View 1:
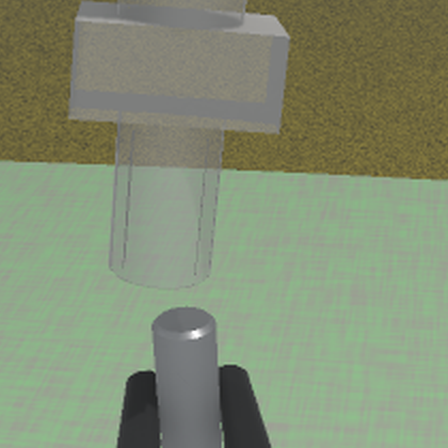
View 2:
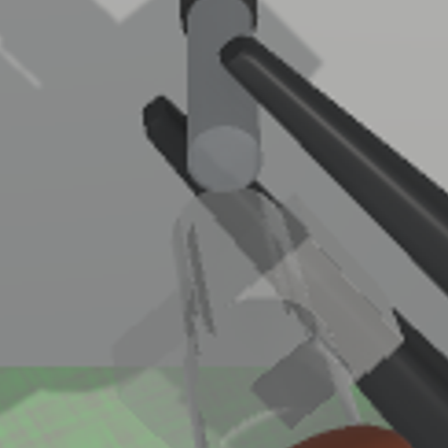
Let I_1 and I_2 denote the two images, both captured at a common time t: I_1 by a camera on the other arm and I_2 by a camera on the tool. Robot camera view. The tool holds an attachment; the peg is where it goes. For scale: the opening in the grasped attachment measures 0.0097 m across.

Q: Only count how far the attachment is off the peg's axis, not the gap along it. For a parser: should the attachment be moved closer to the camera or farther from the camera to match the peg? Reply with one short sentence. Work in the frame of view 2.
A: It should be moved closer to the camera.
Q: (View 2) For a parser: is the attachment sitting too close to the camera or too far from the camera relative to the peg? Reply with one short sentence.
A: It is too far from the camera.
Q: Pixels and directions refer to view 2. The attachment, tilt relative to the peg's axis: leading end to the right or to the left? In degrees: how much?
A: 4° left
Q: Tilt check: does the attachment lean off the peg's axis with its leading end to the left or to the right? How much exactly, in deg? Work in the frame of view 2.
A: 4° left
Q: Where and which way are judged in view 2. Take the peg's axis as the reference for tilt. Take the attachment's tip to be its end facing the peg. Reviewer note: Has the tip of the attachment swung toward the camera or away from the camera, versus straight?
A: The tip has swung 7° away from the camera.
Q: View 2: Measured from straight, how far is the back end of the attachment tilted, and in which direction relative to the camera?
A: 7°, toward the camera
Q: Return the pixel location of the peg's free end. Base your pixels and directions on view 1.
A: (183, 319)
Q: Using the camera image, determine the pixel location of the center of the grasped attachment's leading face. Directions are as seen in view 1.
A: (159, 269)
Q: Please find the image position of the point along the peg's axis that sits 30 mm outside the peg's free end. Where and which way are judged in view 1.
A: (170, 112)
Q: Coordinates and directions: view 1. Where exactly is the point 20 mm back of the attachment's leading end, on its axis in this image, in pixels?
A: (171, 122)
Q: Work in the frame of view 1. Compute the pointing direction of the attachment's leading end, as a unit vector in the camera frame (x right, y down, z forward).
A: [-0.10, 0.92, 0.38]
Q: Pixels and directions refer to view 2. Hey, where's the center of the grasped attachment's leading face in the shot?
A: (229, 239)
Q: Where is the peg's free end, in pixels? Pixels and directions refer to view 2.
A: (224, 163)
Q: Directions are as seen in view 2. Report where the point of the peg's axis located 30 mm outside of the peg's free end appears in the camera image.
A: (230, 298)
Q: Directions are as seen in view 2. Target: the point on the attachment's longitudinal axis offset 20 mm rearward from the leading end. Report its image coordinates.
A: (247, 312)
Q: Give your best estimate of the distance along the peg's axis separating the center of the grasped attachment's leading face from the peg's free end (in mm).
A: 9.8
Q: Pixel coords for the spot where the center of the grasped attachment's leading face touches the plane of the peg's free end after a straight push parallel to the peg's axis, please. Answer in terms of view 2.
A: (227, 198)
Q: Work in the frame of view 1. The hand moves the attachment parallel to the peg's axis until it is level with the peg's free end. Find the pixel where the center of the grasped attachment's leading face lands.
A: (164, 334)
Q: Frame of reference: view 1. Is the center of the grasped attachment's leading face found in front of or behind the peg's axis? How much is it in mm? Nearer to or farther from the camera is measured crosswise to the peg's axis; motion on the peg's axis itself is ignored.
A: 3.8 mm in front
